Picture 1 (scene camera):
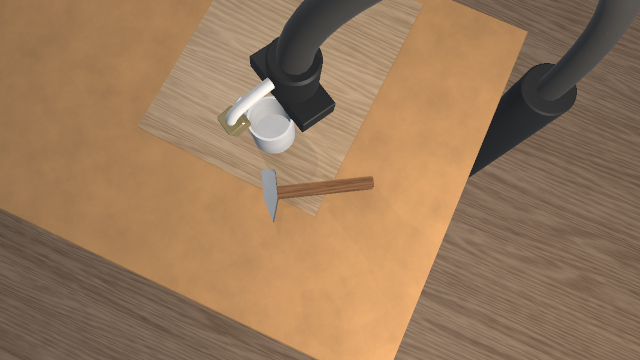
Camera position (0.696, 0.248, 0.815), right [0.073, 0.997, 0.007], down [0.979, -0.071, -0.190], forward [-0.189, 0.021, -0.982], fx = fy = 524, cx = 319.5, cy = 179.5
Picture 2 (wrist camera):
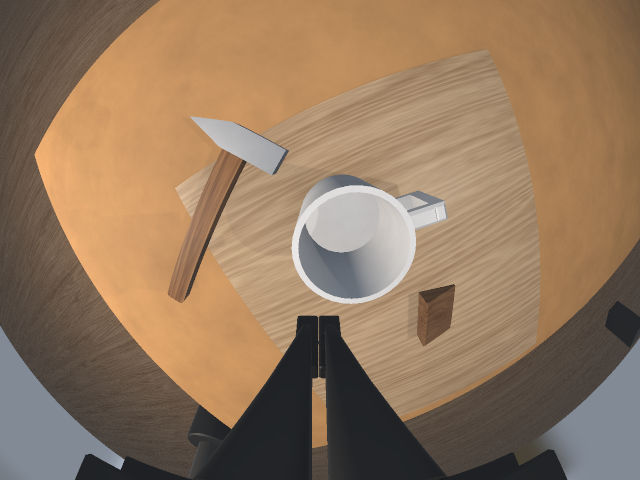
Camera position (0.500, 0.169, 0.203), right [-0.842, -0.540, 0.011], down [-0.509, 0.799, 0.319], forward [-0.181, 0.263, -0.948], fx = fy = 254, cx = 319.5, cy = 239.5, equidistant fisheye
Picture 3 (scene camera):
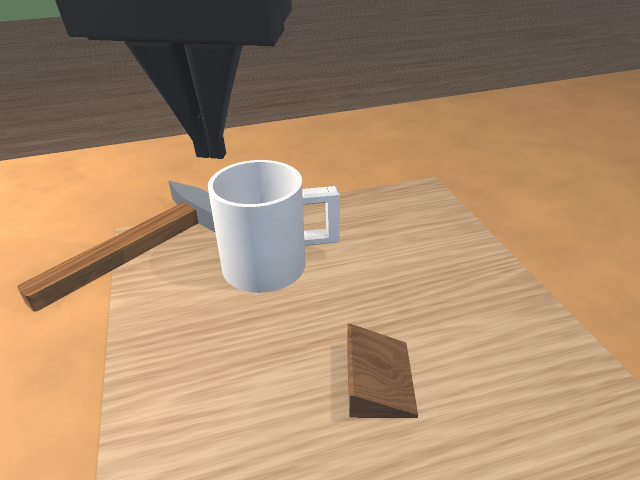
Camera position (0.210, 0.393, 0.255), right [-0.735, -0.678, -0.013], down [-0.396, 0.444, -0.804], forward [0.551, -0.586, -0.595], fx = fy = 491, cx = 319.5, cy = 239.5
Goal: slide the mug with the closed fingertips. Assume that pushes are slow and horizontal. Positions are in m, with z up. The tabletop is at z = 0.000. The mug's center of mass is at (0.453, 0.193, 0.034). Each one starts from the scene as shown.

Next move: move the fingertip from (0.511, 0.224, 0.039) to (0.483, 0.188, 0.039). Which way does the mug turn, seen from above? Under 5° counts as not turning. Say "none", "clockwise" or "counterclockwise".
clockwise

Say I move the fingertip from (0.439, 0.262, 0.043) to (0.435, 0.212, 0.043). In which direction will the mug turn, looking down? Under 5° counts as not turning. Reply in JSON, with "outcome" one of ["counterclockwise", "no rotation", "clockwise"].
{"outcome": "counterclockwise"}

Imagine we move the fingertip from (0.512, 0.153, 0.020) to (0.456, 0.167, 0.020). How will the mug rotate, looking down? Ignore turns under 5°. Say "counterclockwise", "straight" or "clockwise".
clockwise
